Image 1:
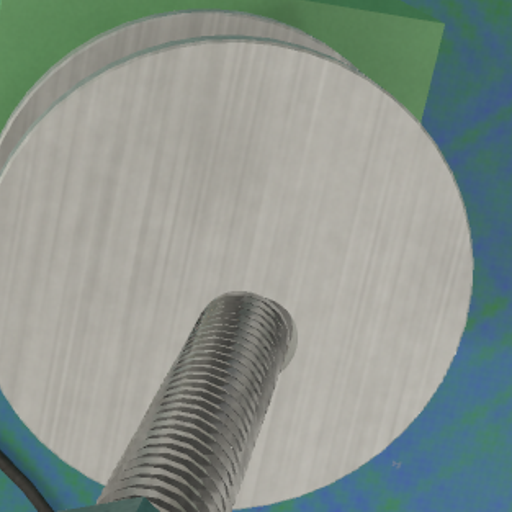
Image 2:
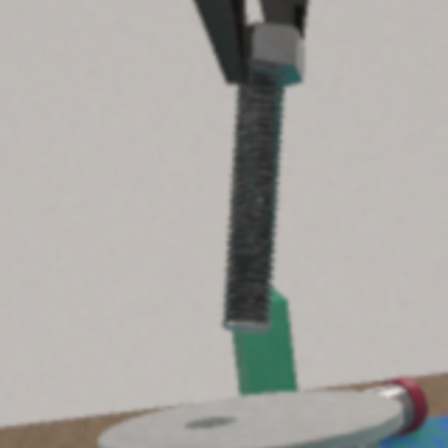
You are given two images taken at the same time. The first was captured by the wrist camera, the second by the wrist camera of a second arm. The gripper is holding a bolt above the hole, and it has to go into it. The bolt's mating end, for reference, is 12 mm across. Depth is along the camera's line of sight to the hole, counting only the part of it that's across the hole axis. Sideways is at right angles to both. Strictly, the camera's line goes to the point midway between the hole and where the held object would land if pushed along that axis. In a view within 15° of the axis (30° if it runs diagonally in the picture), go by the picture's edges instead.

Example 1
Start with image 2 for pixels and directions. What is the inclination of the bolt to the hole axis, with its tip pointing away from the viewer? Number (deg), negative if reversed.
-16

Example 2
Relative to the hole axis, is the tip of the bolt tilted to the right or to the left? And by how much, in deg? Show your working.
Tip at (246,329)
50 mm back along its center line: (258,123)
If it were straight, that would be at (220,112)
The difference has a component of 38.6 px to the right
At about 4.28 px/mm, that's 38.6 / 4.28 = 9.0 mm
Its tail end leans asin(9.0 / 50) = 10° that way, so its tip points to the left
Answer: left, 10°

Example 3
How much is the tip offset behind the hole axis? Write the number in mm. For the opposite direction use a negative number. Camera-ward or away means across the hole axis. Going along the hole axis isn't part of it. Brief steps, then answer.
Image 2: tip at (246,329), hole at (209,422)
Image 1: tip at (243,332), hole at (250,340)
Let g be the gap along the axis, d the offset away from image 2's camera, and s the offset to the right in image 2
s ≈ 11.1 mm
In image 2 it looks 20.6 mm out along the axis: 0.98 g + 0.18 d = 20.6
In image 1 it looks -0.5 mm across the axis (right is positive): -0.98 d - 0.18 s = -0.5
Solving: g = 21.3 mm, d = -1.5 mm
Answer: -1.5

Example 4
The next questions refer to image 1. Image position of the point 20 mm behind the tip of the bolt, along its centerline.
(214,398)

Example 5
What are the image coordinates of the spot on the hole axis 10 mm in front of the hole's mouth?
(263,369)

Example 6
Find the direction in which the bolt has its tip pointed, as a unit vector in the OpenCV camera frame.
[0.32, -0.22, 0.92]

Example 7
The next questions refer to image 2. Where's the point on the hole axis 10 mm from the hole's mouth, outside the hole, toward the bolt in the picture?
(204,381)

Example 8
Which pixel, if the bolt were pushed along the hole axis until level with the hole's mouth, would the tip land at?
(256,418)

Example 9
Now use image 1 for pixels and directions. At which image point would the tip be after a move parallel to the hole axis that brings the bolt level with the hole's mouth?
(218,274)
